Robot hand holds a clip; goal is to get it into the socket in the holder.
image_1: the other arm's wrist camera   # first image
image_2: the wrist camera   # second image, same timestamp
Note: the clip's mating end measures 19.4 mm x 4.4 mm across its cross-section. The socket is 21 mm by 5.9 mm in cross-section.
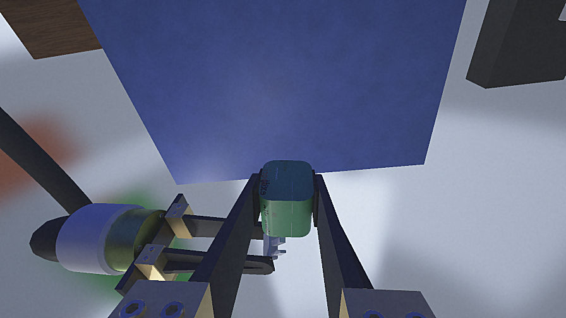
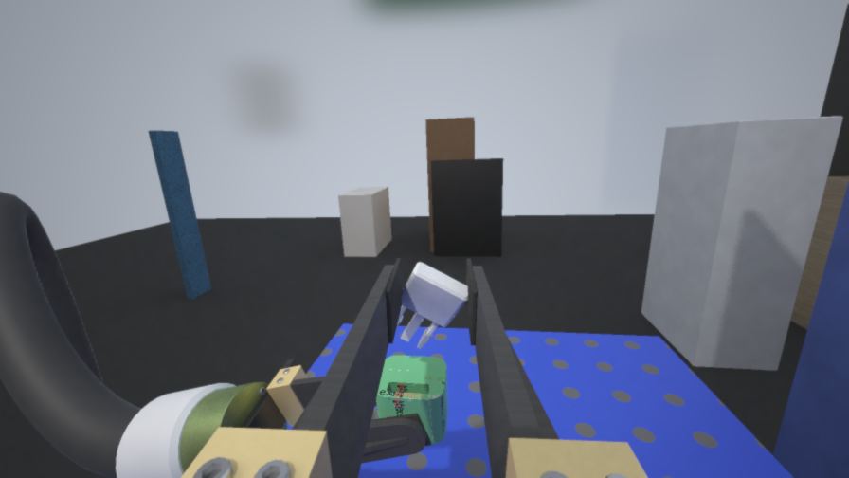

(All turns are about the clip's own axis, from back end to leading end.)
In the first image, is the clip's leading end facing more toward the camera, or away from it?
toward
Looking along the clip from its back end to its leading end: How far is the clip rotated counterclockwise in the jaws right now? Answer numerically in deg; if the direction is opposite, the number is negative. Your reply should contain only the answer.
-17.0
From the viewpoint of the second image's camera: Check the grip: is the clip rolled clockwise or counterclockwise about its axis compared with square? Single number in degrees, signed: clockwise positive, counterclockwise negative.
17.0
